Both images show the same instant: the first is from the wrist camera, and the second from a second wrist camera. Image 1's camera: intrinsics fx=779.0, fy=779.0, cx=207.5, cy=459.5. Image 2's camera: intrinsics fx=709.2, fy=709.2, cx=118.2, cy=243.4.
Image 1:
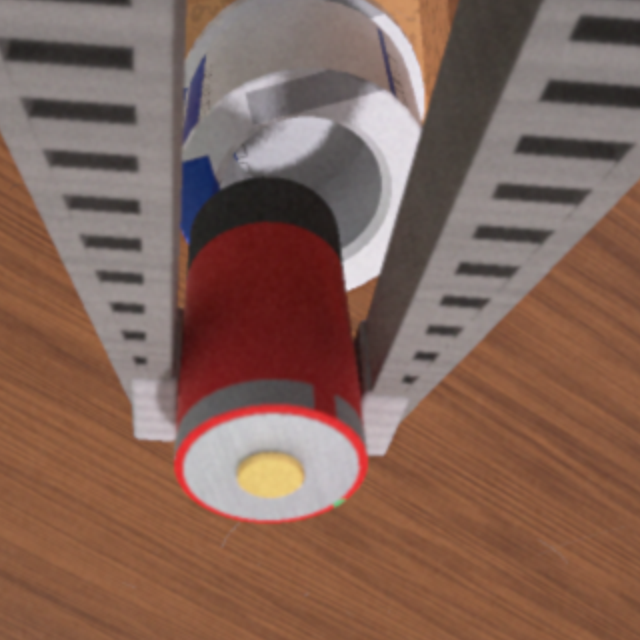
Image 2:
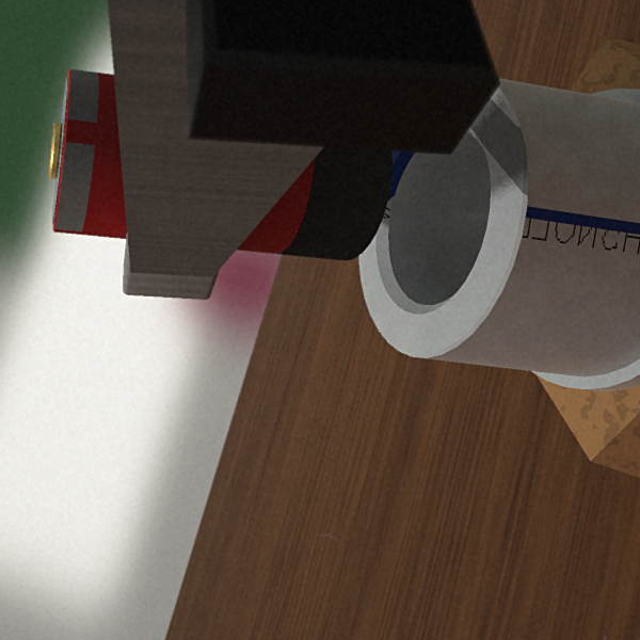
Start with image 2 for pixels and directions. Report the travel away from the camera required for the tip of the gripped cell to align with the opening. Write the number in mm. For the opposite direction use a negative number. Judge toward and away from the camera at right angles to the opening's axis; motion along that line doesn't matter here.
-6
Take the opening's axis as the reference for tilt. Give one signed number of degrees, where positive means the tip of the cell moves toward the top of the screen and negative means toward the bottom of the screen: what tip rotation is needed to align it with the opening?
-2
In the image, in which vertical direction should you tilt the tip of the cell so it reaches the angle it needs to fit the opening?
Down
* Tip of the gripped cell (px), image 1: [263, 242]
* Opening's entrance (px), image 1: [300, 200]
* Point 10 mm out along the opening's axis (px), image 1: [302, 232]
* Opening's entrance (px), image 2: [425, 215]
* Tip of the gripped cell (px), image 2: [354, 184]
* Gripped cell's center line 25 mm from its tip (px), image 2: [210, 168]
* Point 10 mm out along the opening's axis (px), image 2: [368, 207]
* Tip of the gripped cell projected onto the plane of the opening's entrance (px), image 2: [410, 192]
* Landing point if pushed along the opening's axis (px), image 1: [263, 209]
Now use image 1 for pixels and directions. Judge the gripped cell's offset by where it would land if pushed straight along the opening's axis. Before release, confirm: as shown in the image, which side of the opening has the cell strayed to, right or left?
Left
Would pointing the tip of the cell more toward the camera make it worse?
Yes
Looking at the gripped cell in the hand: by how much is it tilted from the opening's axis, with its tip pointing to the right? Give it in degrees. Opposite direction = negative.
-1
